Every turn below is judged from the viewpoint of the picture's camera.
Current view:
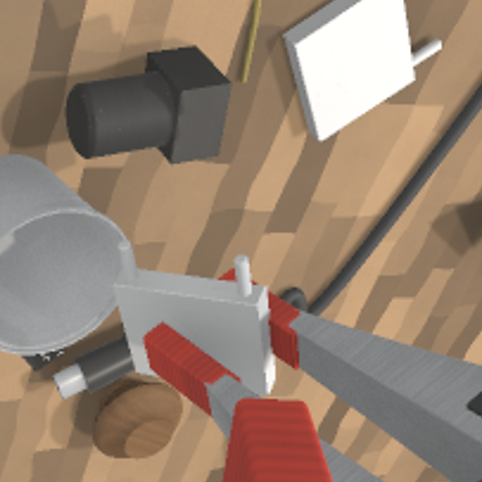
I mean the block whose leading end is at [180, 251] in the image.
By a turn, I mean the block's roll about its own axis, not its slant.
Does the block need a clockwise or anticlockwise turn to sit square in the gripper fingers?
Clockwise
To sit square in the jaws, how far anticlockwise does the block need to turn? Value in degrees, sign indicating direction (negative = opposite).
-28
